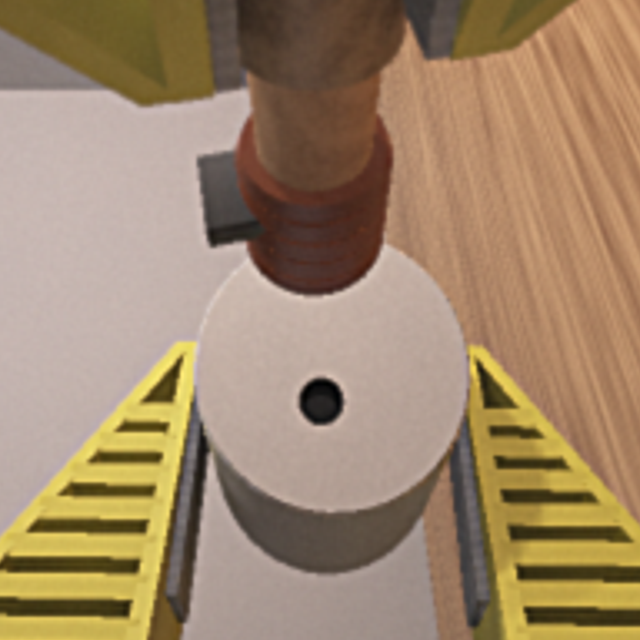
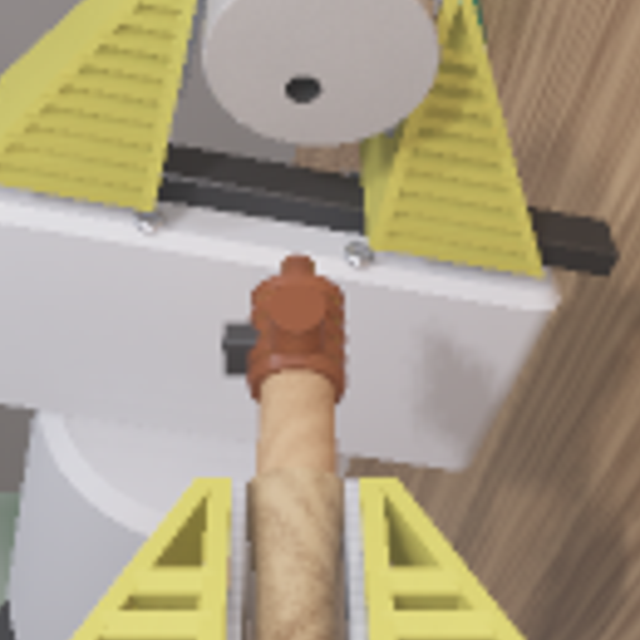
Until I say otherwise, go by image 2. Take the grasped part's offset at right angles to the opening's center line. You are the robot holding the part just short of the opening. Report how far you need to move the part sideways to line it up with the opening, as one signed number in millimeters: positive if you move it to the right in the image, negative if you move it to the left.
+1.0 mm

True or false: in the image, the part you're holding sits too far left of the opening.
True

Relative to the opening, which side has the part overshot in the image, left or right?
Left
